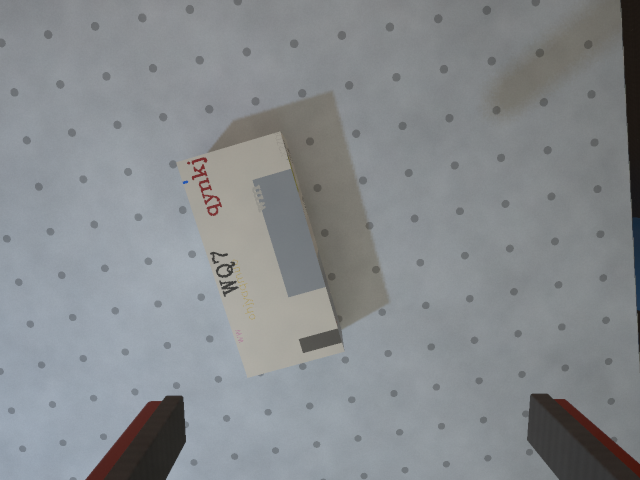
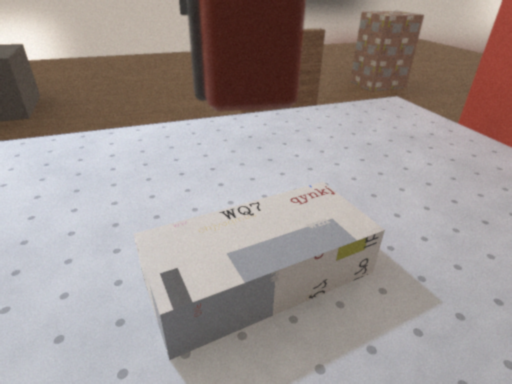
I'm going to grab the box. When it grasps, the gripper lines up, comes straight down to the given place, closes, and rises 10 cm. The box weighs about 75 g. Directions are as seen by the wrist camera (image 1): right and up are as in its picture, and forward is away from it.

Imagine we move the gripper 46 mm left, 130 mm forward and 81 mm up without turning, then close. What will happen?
It's held firmly, and lifts cleanly.

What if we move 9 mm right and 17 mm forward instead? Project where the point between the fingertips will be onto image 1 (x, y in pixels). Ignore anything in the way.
[376, 394]

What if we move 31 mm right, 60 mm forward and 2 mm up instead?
[410, 354]

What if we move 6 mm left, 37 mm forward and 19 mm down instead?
[331, 422]

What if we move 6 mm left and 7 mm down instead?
[337, 440]
